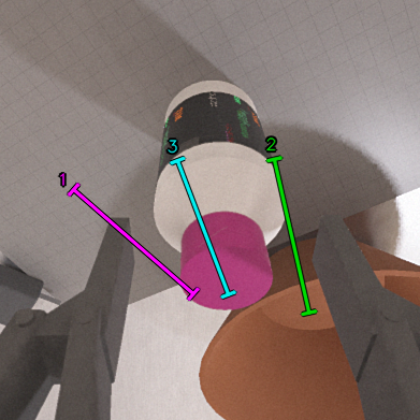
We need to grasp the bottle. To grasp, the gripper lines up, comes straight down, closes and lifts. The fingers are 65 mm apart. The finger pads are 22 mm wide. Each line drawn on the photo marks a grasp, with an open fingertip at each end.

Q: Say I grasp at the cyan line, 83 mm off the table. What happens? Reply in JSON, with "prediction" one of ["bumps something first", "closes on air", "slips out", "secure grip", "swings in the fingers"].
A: {"prediction": "secure grip"}
